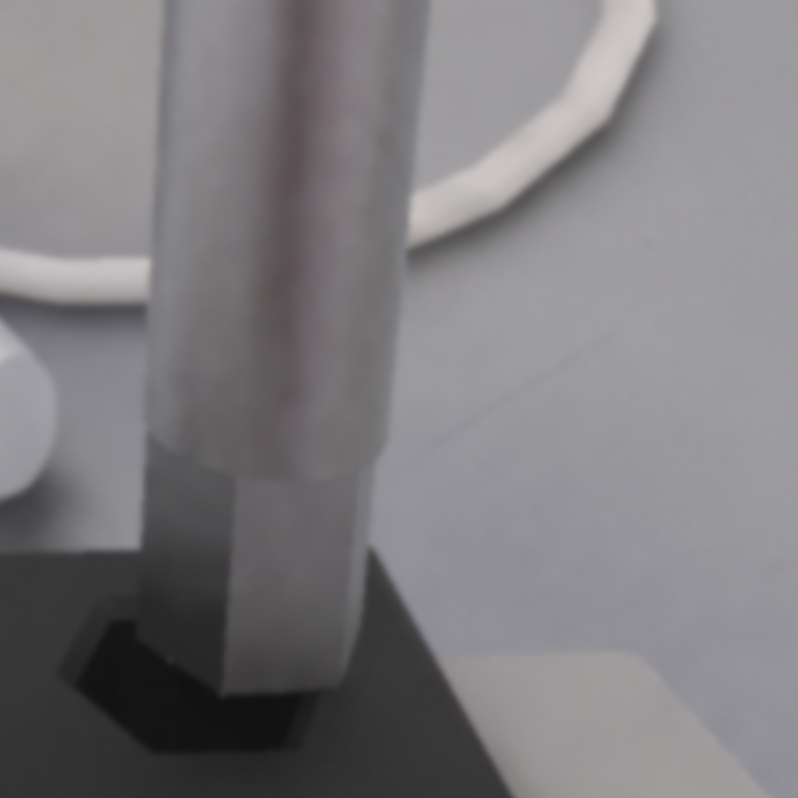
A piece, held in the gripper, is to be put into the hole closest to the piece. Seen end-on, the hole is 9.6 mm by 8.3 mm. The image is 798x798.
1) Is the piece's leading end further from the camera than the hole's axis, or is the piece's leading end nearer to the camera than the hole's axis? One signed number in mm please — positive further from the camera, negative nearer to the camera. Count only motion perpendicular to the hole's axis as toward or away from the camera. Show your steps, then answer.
Tip at [247, 642], hole at [193, 669]
Gap along the axis ≈ 1.2 mm
Pushed straight in, it lands at [244, 666]
Its miss has a component of 11.5 px further from the camera
Scale that way ≈ 15.75 px/mm
Offset = 11.5 / 15.75 = 0.7 mm
Answer: +0.7

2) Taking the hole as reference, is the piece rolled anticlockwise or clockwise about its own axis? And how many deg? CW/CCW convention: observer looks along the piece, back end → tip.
2 deg anticlockwise

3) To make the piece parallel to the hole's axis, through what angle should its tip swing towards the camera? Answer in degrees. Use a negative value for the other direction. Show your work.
Tip at [247, 642]
20 mm back along its center line: [281, 179]
If it were straight, that would be at [299, 196]
The difference has a component of 16.2 px further from the camera
At about 11.75 px/mm, that's 16.2 / 11.75 = 1.4 mm
Its back end leans asin(1.4 / 20) = 4° that way, so its tip points nearer to the camera
Answer: -4

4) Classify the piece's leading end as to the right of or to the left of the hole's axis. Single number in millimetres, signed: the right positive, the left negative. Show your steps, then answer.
Tip at [247, 642], hole at [193, 669]
Gap along the axis ≈ 1.2 mm
Pushed straight in, it lands at [244, 666]
Its miss has a component of 50.4 px to the right
Scale that way ≈ 25.96 px/mm
Offset = 50.4 / 25.96 = 1.9 mm
Answer: +1.9

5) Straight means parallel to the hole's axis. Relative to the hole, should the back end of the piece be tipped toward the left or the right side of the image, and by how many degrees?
Toward the right side, 2 degrees

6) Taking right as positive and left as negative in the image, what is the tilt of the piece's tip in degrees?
2°

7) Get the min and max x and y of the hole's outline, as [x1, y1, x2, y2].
[79, 603, 308, 741]

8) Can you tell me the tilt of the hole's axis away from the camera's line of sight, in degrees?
52
